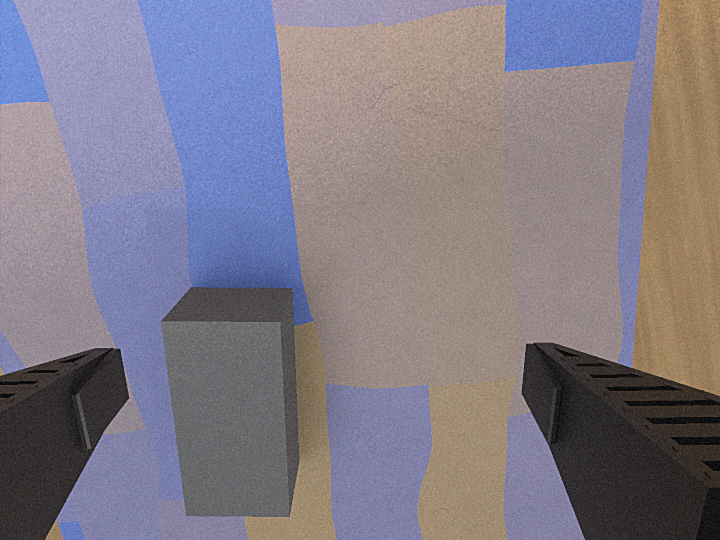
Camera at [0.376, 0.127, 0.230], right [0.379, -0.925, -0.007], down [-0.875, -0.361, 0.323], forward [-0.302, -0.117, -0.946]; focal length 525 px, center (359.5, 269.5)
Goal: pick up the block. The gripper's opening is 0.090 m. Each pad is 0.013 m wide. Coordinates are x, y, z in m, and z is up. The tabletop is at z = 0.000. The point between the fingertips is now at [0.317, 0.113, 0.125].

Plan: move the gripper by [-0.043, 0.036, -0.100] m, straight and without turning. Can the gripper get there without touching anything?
Yes.

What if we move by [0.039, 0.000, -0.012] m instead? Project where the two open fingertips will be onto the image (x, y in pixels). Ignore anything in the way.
[190, 205] and [588, 199]

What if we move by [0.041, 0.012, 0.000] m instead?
[116, 187] and [565, 179]

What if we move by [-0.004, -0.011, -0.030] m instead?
[205, 345] and [521, 341]
